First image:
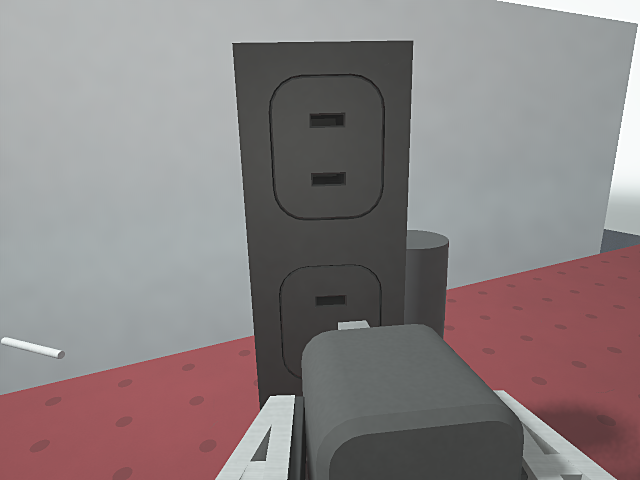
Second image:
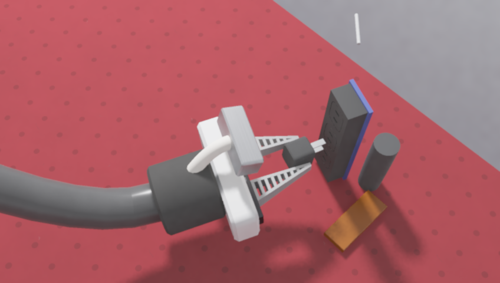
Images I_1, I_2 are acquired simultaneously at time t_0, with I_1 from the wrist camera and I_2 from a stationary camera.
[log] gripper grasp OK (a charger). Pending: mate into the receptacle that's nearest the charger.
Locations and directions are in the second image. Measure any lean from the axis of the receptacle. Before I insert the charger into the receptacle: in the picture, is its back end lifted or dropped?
Dropped

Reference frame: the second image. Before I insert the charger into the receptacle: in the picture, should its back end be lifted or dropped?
Lifted

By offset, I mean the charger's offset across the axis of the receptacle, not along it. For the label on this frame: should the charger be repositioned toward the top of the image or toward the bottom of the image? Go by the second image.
Top

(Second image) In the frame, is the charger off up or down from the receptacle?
down

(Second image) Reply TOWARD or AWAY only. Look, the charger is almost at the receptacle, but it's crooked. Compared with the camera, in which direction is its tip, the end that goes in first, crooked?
AWAY

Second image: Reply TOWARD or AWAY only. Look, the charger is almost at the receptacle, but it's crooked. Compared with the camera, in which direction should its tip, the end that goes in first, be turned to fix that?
TOWARD

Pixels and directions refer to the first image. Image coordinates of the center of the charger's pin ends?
(352, 350)

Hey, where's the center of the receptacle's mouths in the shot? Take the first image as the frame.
(331, 324)

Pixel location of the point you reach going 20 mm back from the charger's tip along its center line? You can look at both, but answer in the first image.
(374, 403)

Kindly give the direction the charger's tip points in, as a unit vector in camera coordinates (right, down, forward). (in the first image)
[-0.12, -0.19, 0.97]

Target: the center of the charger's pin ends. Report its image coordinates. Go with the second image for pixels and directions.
(323, 144)

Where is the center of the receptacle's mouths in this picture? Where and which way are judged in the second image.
(330, 137)

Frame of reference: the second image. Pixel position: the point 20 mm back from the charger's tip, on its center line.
(307, 150)

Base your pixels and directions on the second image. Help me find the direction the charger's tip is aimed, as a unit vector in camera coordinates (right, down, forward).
[0.90, -0.34, 0.27]

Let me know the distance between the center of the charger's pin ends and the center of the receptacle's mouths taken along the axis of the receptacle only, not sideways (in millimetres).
9.8

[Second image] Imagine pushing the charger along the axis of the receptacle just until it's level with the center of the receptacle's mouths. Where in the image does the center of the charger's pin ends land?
(331, 141)

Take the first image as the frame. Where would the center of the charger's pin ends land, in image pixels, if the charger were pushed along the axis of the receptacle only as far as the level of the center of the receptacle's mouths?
(346, 329)

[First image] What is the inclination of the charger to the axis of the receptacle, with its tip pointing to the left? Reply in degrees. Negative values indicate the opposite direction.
4

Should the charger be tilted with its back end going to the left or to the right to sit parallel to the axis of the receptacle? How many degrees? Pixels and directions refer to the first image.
4° left
